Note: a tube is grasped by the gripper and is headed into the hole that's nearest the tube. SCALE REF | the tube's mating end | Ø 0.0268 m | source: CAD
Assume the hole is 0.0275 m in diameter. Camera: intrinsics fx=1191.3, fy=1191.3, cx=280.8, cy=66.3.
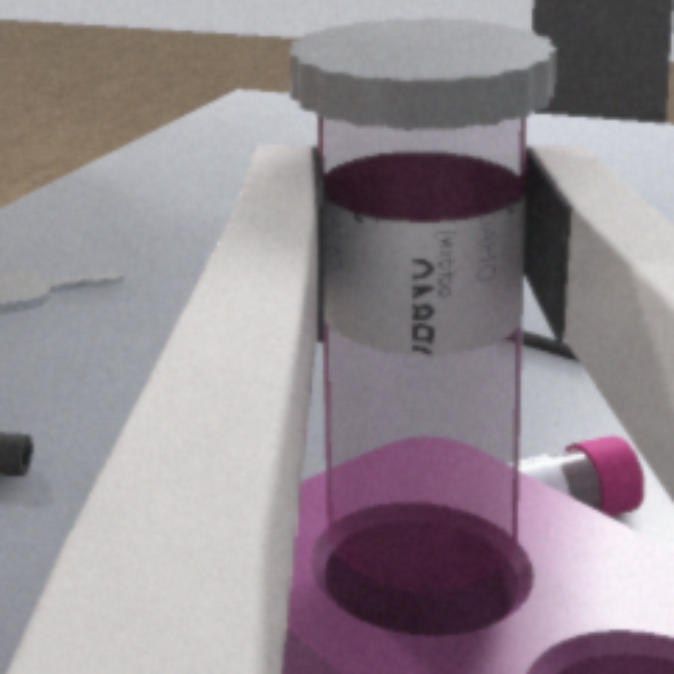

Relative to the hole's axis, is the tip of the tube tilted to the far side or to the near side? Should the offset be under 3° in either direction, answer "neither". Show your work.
Tip at [421, 534]
50 mm back along its center line: [420, 203]
If it were straight, that would be at [429, 195]
The difference has a component of 7.0 px to the near side
At about 2.25 px/mm, that's 7.0 / 2.25 = 3.1 mm
Its upper end leans asin(3.1 / 50) = 4° that way, so its tip points to the far side
Answer: far side
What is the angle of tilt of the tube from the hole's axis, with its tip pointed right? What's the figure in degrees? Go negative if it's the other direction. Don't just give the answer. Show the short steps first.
Tip at [421, 534]
50 mm back along its center line: [420, 203]
If it were straight, that would be at [429, 195]
The difference has a component of 8.7 px left
At about 7.6 px/mm, that's 8.7 / 7.6 = 1.1 mm
Its upper end leans asin(1.1 / 50) = 1° that way, so its tip points right
Answer: 1
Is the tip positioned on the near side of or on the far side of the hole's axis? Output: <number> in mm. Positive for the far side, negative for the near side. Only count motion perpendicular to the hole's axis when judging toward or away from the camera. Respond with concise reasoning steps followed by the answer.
Tip at [421, 534], hole at [421, 563]
Gap along the axis ≈ 4.5 mm
Pushed straight in, it lands at [420, 563]
Its miss has a component of 0.2 px to the near side
Scale that way ≈ 4.18 px/mm
Offset = 0.2 / 4.18 = 0.0 mm
Answer: 0.0
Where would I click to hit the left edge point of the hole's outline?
[325, 555]
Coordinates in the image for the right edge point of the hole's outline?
[519, 570]
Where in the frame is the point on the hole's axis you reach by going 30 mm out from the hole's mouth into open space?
[426, 366]
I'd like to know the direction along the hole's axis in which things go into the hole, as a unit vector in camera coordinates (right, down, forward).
[0.00, 0.98, 0.19]
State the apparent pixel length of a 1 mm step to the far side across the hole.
4.2
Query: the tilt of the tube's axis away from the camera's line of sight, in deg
54°
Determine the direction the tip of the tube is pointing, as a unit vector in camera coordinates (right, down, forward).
[0.03, 0.97, 0.25]
